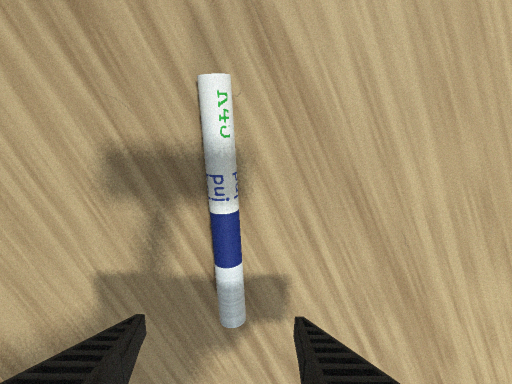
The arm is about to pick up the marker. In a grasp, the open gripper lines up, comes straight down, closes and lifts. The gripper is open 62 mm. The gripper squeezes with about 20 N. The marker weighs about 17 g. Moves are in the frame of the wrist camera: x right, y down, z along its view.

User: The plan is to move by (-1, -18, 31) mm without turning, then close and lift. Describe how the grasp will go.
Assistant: The fingers miss it, and close on air.

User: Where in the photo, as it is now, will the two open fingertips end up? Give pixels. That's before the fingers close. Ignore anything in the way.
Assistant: (167, 263) and (285, 265)
